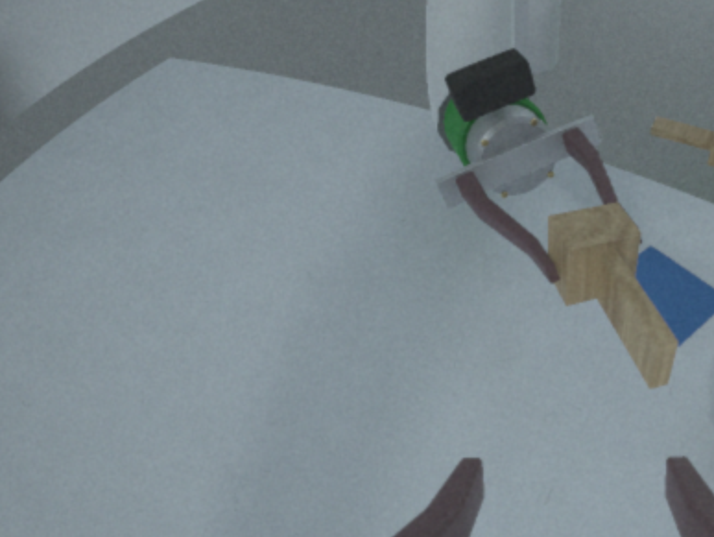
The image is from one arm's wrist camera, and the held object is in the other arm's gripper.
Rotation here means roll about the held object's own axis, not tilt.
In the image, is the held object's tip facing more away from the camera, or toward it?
toward
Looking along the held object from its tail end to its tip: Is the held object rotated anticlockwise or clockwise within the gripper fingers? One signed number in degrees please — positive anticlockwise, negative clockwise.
14
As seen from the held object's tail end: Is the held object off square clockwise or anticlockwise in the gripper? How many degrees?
anticlockwise, 14°
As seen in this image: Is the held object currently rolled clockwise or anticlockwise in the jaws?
clockwise
